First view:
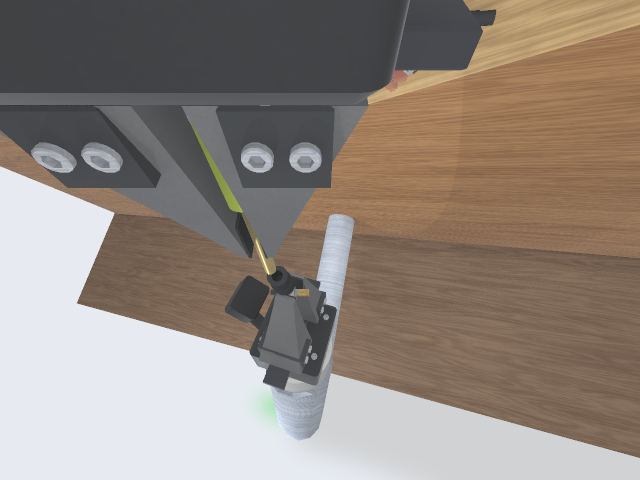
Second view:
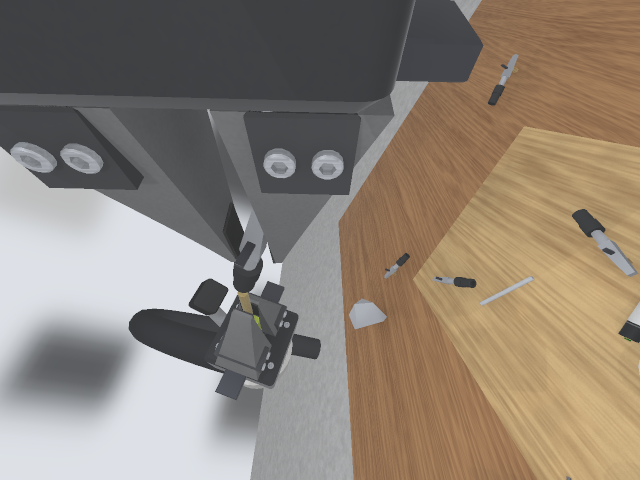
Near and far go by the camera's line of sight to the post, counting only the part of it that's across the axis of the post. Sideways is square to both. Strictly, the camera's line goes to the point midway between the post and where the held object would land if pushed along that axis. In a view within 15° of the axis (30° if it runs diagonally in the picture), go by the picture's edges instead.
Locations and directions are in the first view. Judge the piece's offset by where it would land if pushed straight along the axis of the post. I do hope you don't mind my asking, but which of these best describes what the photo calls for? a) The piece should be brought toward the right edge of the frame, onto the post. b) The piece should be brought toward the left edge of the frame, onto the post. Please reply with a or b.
b
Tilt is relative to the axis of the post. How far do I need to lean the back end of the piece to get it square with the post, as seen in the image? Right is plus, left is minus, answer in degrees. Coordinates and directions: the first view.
-6.0°
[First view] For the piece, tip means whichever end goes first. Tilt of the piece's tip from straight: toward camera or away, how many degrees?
Toward, 8.7°
